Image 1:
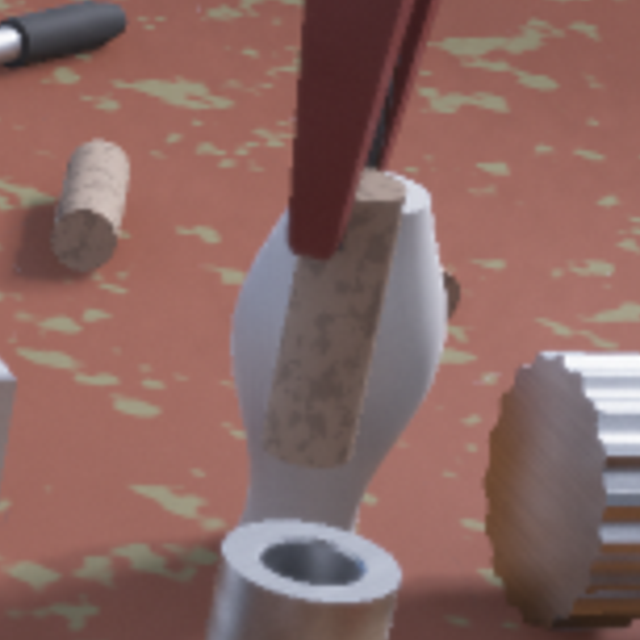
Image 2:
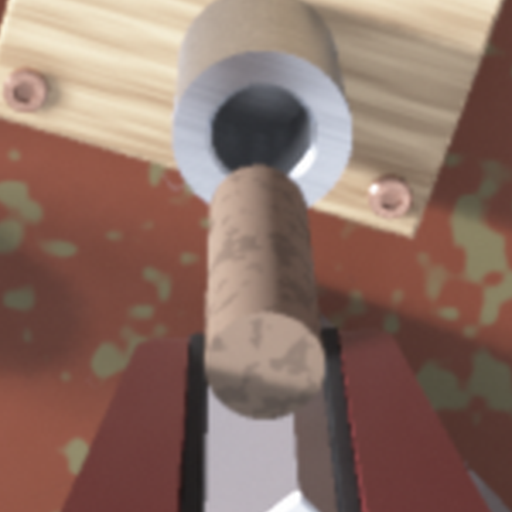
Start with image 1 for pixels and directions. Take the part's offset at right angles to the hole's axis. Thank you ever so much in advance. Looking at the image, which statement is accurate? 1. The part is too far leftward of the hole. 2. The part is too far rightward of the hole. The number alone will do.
1

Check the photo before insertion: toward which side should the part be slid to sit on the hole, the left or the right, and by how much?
The right, 3.3 mm

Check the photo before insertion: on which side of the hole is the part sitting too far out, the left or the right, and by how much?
The left, 3.3 mm

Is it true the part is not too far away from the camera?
No

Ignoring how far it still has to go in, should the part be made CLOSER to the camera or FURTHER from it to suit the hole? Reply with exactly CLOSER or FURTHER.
CLOSER

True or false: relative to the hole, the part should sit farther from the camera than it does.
False
